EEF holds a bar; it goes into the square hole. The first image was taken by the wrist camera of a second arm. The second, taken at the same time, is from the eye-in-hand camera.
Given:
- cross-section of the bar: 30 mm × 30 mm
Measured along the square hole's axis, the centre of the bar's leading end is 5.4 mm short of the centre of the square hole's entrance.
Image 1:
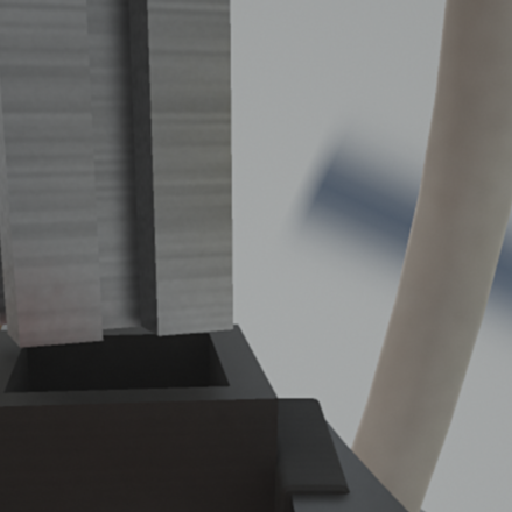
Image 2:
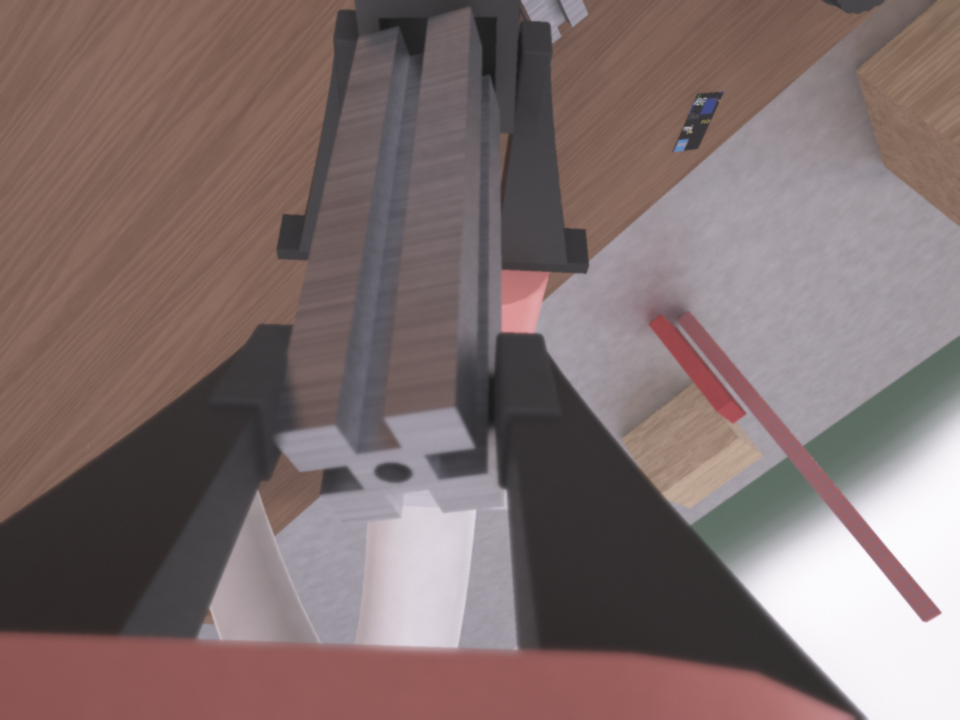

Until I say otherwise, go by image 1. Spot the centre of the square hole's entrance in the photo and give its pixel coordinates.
(118,359)

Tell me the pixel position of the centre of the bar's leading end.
(103,321)

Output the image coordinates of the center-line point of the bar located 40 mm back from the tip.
(89,36)

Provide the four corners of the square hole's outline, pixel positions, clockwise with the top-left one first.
(26,337), (209,332), (230,386), (3,393)

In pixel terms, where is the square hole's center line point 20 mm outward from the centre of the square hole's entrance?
(113,225)

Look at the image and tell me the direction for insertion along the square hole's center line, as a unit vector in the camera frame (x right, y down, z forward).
[0.01, 0.94, 0.34]

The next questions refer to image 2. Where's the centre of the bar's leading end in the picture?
(431,75)

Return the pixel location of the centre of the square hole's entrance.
(439,70)

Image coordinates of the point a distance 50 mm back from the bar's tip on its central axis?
(420,192)

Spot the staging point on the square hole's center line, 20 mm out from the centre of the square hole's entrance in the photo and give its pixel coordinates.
(437,115)

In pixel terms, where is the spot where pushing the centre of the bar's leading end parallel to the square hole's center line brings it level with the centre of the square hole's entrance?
(432,63)

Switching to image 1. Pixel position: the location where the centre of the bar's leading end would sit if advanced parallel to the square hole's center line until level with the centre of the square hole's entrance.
(105,356)

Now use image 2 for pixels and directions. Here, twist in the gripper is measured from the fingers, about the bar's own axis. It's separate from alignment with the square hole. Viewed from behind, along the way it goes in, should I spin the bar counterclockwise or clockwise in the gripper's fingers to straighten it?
clockwise

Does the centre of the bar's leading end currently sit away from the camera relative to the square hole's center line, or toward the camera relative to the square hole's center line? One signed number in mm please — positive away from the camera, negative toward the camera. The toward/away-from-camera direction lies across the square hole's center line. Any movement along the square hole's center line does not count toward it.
-2

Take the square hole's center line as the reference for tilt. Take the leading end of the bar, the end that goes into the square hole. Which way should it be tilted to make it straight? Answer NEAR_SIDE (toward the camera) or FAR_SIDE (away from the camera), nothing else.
NEAR_SIDE

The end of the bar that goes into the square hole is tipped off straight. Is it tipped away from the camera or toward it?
away

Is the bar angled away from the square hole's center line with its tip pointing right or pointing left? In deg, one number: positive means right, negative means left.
+1

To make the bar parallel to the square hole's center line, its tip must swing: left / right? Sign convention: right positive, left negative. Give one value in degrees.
-1

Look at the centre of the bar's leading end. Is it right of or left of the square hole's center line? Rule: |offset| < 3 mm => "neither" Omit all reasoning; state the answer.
neither

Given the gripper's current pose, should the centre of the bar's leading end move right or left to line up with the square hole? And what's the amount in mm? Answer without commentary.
right, 2 mm

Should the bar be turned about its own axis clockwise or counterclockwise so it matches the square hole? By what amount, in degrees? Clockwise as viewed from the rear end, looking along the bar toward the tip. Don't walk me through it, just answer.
clockwise, 15°

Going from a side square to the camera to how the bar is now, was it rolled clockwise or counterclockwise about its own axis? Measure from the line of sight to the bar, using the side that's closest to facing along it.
counterclockwise
